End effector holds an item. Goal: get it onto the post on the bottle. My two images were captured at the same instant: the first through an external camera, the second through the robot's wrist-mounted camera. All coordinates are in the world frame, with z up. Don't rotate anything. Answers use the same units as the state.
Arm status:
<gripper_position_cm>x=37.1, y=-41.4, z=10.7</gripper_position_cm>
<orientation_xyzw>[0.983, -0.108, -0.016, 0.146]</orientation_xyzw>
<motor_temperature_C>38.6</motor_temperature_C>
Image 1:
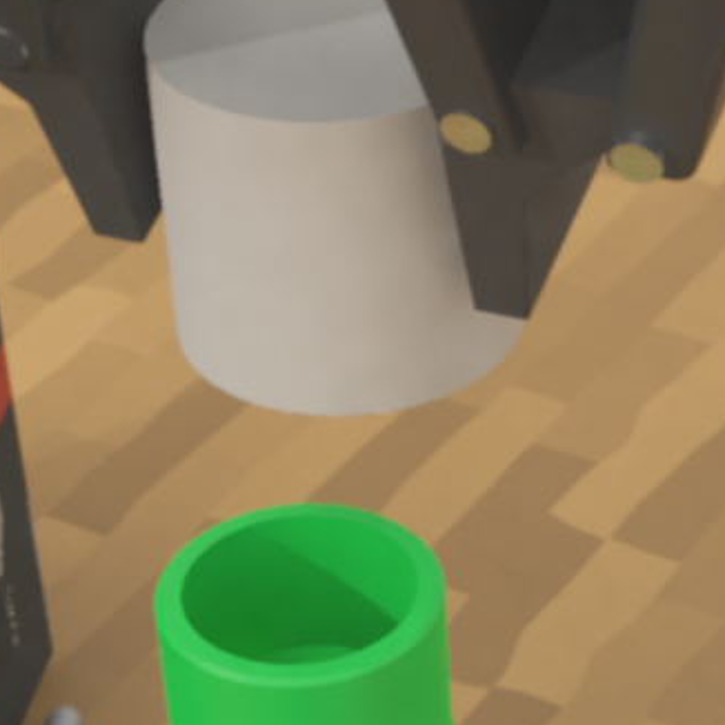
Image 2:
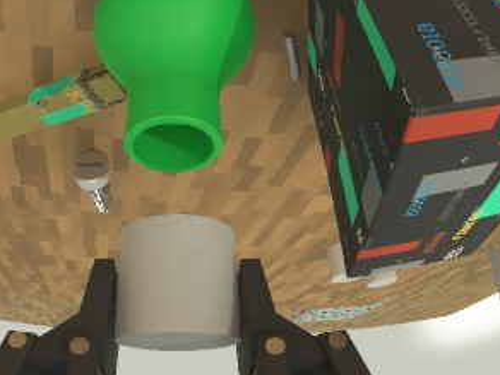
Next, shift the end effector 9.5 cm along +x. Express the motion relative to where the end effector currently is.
x=9.5, y=0.0, z=0.0

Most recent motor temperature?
38.6 C
